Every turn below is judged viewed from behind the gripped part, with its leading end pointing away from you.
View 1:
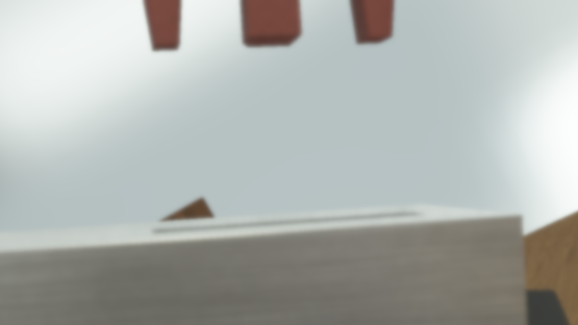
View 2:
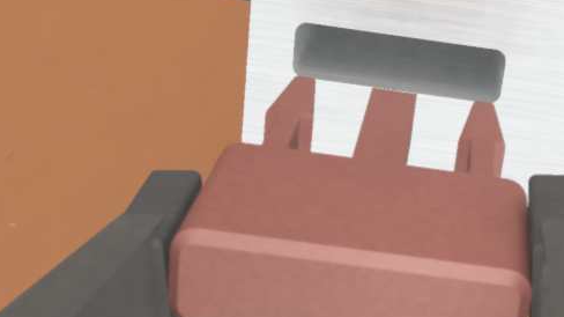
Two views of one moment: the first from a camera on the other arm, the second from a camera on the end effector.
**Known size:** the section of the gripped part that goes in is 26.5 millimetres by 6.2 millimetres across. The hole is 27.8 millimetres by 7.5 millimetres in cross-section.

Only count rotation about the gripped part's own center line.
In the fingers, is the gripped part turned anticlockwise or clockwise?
Clockwise
